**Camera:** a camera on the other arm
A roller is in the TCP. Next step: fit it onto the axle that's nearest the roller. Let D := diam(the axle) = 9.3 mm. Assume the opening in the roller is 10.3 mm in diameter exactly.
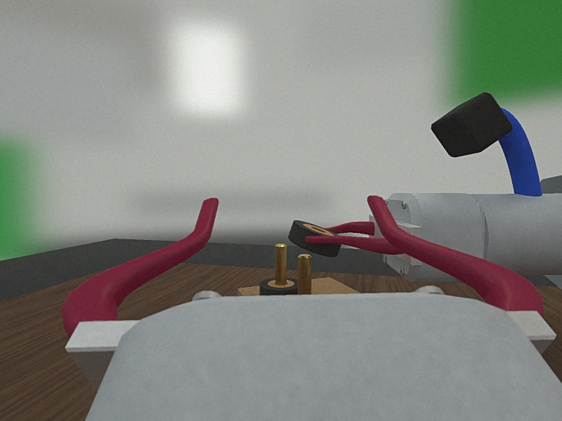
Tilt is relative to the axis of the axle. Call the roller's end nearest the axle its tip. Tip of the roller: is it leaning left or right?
Left.
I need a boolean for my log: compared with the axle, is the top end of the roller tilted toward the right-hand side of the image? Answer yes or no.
yes
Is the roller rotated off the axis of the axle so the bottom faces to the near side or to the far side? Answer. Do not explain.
far side
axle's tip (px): (304, 255)
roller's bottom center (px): (312, 246)
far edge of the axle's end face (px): (304, 254)
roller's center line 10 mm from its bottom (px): (317, 232)
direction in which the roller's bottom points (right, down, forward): [-0.33, 0.94, 0.12]
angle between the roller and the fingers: 70°
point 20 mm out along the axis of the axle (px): (304, 225)
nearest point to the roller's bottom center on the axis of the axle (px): (304, 246)
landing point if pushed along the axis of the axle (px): (312, 255)
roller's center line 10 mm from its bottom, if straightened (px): (312, 231)
